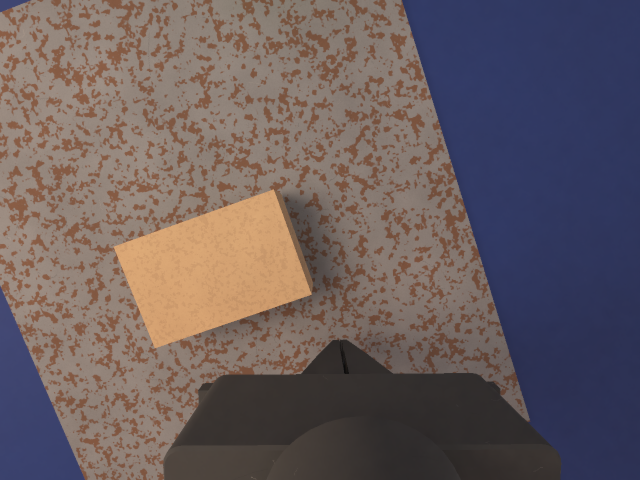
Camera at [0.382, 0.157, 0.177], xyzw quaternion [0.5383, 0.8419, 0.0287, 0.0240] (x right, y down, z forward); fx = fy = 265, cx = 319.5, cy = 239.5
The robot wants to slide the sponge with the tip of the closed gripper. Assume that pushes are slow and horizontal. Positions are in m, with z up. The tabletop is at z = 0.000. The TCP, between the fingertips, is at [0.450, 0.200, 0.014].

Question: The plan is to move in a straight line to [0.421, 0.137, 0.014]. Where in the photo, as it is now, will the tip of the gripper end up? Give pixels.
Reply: [267, 264]

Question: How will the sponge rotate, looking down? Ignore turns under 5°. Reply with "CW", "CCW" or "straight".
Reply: CCW
